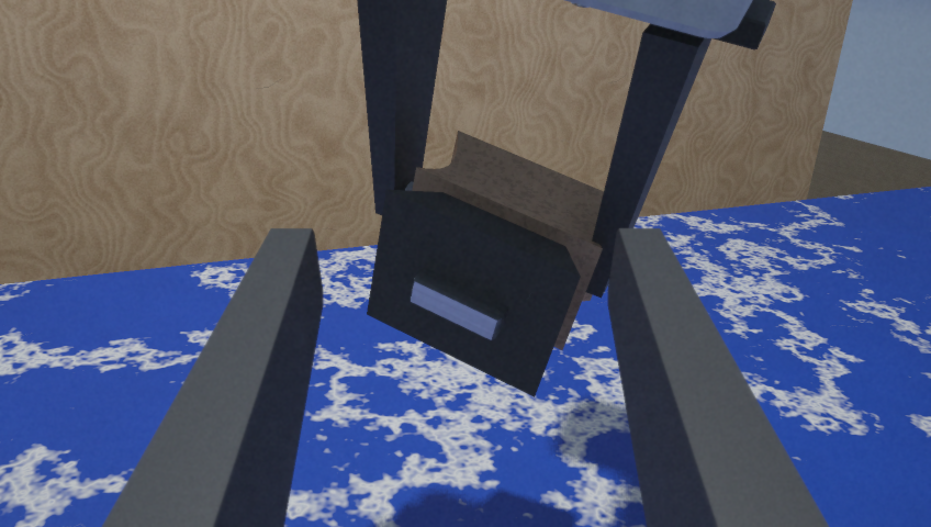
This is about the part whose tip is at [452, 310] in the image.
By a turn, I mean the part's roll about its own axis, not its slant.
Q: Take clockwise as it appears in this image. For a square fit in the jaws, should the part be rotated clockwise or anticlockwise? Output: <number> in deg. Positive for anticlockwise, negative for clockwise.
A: 5
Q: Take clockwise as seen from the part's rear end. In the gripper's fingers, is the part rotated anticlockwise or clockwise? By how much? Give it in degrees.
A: 5° anticlockwise
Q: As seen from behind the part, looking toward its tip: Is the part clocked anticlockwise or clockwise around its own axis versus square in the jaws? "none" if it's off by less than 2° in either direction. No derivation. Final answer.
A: Anticlockwise
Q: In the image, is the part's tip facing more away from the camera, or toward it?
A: Toward
